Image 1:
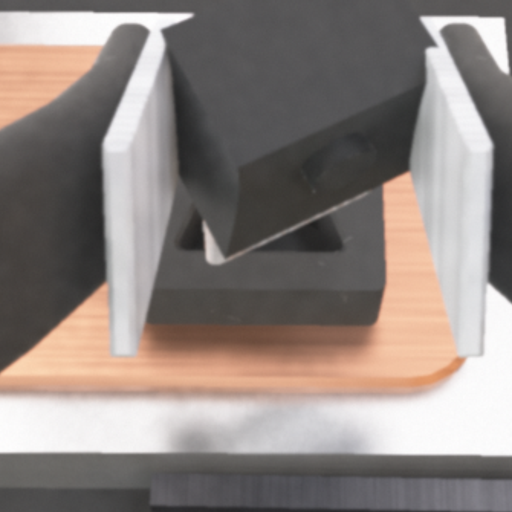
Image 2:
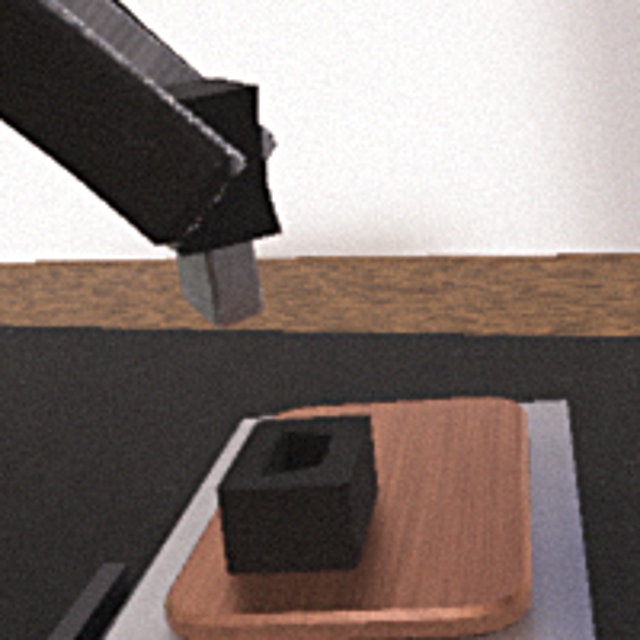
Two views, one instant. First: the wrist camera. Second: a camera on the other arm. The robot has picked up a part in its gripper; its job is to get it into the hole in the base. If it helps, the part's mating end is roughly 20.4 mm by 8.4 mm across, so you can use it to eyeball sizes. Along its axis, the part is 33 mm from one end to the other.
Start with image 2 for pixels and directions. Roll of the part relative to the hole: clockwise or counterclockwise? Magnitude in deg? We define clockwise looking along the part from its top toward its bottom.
Counterclockwise, 29°
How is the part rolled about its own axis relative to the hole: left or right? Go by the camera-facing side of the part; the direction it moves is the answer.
Right
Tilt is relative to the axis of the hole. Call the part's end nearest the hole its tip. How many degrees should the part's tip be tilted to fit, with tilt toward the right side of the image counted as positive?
-3°
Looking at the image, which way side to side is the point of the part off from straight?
Right
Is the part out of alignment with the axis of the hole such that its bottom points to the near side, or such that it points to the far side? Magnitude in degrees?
Far side, 3°
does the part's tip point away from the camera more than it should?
yes
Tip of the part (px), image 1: (276, 198)
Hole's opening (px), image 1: (261, 217)
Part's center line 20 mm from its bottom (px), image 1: (293, 116)
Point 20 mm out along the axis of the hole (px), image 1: (262, 145)
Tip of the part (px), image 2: (226, 308)
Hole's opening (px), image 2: (298, 449)
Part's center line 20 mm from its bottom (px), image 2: (204, 178)
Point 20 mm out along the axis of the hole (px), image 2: (283, 322)
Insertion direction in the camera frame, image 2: [0.11, 0.98, 0.14]
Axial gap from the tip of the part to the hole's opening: 23.2 mm
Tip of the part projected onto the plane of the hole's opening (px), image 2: (244, 455)
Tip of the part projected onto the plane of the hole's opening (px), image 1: (273, 278)
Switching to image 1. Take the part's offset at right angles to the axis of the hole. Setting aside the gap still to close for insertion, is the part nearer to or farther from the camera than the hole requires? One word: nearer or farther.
nearer
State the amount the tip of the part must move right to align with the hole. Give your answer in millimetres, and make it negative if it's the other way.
-1.7
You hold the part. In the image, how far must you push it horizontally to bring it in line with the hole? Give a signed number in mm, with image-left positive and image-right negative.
+1.7 mm
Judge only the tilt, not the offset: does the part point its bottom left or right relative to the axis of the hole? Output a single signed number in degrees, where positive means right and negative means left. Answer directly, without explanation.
-4
